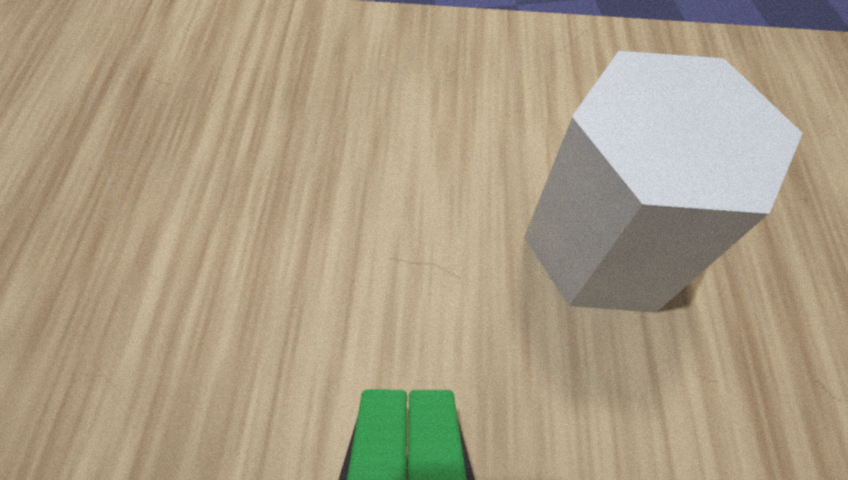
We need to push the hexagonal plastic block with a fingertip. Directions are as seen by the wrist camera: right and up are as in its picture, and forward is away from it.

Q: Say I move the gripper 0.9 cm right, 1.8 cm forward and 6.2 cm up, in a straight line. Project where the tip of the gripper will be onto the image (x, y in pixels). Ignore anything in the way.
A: (449, 107)

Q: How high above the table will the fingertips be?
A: 2.7 cm

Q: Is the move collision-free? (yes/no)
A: yes

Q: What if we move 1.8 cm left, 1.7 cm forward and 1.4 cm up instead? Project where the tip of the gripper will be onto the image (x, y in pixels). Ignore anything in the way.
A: (327, 328)

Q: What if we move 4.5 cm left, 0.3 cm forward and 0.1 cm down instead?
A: (171, 419)
